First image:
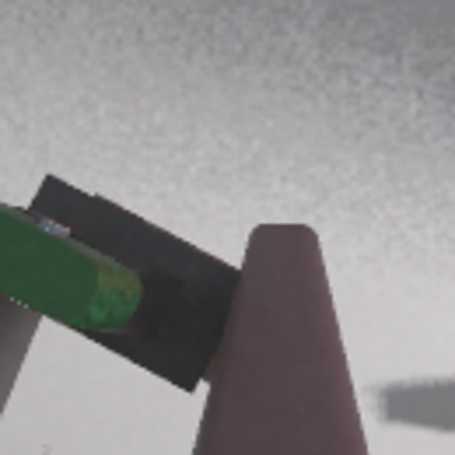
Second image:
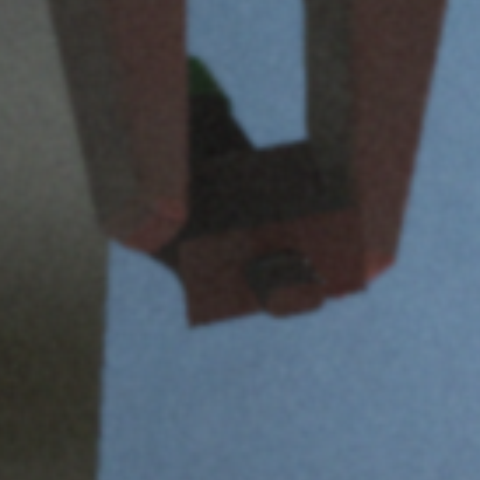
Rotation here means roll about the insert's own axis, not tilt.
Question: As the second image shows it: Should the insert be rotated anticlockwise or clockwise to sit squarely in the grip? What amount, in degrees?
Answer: Clockwise, 28°

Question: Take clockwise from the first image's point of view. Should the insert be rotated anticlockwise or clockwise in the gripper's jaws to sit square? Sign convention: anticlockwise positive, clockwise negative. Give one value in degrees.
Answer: +28

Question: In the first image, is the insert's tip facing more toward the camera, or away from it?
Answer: Away

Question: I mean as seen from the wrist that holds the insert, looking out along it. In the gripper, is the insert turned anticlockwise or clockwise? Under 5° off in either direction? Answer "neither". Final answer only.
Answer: Clockwise

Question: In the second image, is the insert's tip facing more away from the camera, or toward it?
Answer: Toward
